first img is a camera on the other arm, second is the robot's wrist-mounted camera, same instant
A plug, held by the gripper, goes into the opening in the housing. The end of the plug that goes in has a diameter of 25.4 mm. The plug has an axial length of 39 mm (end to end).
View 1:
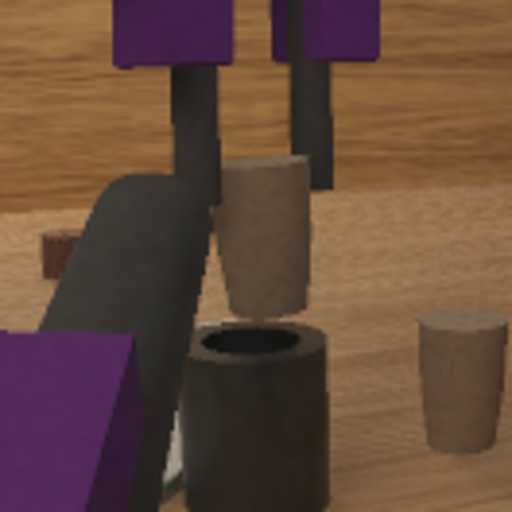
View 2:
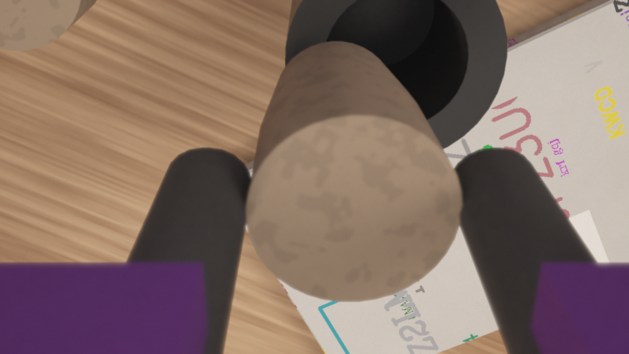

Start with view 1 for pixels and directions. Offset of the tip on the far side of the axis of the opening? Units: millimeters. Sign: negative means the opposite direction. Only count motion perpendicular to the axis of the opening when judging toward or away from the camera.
11
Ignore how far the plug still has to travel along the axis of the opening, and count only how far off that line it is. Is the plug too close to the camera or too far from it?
Too far
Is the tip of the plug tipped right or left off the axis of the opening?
Right
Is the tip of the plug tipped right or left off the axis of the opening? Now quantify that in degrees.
3° right
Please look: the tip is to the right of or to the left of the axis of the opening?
Right
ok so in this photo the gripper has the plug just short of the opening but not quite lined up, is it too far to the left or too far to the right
too far to the right
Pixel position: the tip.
(269, 308)
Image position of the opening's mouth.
(250, 340)
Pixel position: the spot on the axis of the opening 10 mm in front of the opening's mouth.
(249, 302)
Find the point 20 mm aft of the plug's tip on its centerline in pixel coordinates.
(263, 234)
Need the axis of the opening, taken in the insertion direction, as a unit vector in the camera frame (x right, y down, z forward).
[0.02, 0.99, 0.15]
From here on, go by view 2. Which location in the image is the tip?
(334, 99)
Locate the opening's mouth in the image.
(395, 61)
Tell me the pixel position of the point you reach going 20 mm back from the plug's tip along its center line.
(343, 148)
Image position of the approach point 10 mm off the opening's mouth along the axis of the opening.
(402, 78)
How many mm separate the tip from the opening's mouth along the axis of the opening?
5 mm
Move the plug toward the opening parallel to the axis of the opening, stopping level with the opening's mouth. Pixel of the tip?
(333, 89)
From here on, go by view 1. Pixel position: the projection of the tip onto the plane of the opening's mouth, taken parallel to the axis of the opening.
(270, 328)
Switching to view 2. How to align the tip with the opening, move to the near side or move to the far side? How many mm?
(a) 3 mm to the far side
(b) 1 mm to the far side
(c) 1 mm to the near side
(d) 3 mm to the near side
d
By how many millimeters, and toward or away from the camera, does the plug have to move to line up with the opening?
3 mm toward the camera.
